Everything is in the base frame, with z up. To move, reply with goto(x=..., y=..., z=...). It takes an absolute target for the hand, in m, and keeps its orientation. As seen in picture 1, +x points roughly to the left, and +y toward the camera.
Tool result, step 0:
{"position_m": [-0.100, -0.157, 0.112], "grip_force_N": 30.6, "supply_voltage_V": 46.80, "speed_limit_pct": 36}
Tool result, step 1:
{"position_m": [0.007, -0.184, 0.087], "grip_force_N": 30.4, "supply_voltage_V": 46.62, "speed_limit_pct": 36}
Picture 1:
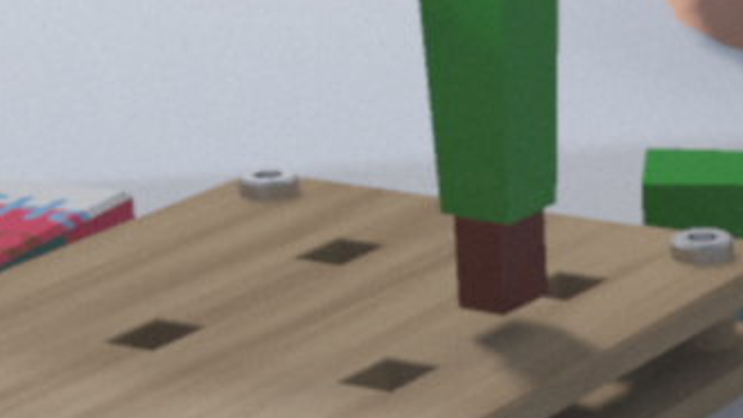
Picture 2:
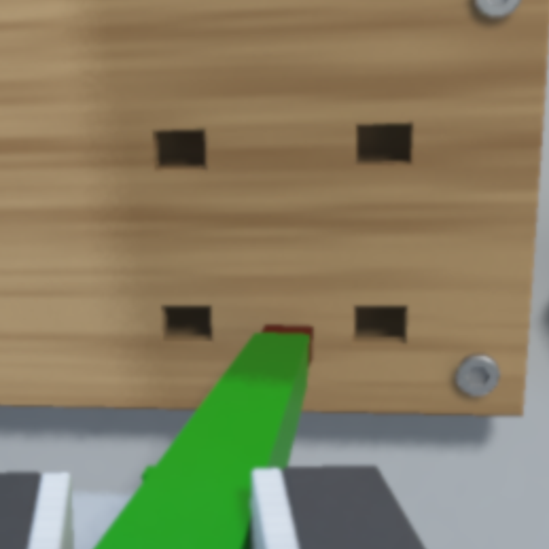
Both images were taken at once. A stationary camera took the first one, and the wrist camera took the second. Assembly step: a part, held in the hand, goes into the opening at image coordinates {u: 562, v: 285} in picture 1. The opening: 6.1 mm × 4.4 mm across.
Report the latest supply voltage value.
46.62 V

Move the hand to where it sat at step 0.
goto(x=-0.100, y=-0.157, z=0.112)

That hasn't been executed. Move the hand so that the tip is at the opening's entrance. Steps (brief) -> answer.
Now at [0.007, -0.184, 0.087]
Move by [-0.004, -0.010, -0.002]
x: 0.007 - 0.004 = 0.003
y: -0.184 - 0.010 = -0.194
z: 0.087 - 0.002 = 0.085
=> goto(x=0.003, y=-0.194, z=0.085)
